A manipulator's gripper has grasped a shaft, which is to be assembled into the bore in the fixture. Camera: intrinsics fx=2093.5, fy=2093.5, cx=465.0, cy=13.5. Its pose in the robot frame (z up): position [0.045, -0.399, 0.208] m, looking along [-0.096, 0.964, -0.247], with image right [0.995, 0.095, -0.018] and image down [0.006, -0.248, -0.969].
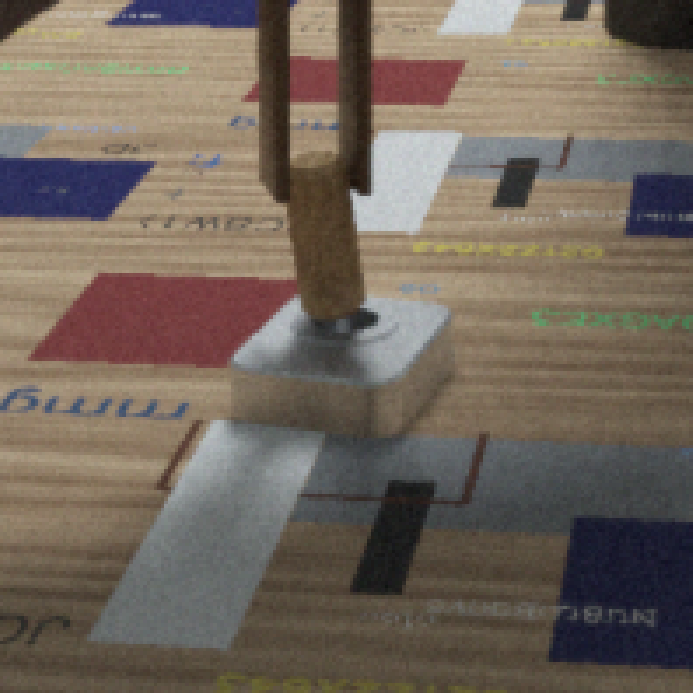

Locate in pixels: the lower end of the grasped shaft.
[334, 310]

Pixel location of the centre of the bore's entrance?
[346, 319]

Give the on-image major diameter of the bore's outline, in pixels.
67 px

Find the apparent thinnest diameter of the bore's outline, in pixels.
26 px

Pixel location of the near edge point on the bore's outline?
[346, 332]

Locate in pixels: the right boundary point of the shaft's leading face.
[359, 306]

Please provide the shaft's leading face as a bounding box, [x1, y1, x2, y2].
[310, 299, 359, 320]

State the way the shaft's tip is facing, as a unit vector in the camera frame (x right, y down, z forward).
[0.11, 0.95, 0.28]

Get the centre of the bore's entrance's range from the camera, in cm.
50.5 cm

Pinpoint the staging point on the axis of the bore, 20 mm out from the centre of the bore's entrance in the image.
[343, 240]

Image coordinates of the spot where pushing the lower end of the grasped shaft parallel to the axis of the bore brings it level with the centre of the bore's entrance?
[335, 317]

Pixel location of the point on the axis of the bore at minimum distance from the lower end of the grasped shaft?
[345, 312]

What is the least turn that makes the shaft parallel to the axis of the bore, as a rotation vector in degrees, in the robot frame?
[-3, 5, 0]

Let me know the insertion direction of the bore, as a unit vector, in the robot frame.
[0.00, 0.00, -1.00]

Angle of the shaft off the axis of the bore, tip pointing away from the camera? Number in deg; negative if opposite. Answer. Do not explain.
2

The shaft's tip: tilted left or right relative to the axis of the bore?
Right

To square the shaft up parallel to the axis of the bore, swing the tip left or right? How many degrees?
Left, 6°

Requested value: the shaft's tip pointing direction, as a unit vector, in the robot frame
[0.09, 0.04, -0.99]

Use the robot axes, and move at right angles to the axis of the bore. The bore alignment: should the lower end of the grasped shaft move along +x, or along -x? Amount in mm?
+x, 2.8 mm
